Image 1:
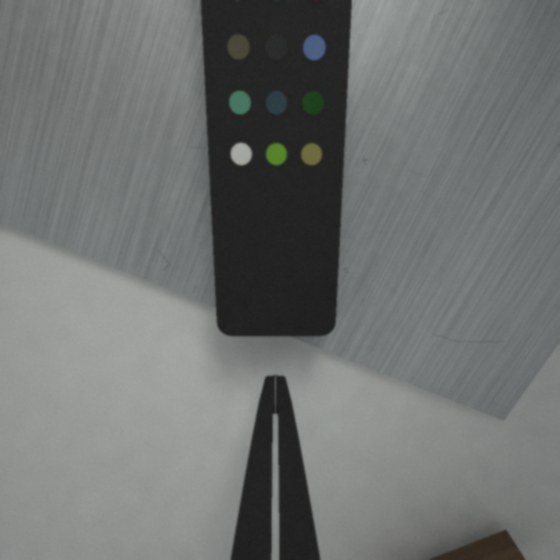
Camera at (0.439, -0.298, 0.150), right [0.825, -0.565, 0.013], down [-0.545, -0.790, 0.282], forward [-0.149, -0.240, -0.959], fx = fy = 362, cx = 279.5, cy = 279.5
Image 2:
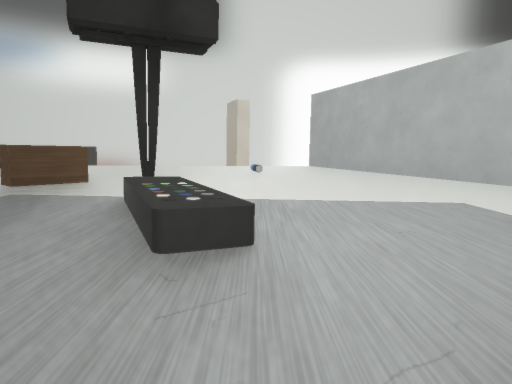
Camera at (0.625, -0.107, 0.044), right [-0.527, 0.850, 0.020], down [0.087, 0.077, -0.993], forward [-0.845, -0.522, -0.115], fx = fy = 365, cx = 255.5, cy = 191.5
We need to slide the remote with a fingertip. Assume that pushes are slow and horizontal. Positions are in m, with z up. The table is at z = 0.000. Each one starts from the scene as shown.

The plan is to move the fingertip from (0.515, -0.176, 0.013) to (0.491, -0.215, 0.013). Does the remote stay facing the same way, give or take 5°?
Yes.

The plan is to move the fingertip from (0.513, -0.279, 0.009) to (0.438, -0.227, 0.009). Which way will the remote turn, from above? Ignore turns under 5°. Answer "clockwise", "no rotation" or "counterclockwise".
counterclockwise

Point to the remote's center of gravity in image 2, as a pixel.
(170, 201)

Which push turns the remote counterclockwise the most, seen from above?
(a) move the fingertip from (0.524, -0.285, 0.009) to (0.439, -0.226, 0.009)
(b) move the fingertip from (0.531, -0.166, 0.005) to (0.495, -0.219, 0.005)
(a)

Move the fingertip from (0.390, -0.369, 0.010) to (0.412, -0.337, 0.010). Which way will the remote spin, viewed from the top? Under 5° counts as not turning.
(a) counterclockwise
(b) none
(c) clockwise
b
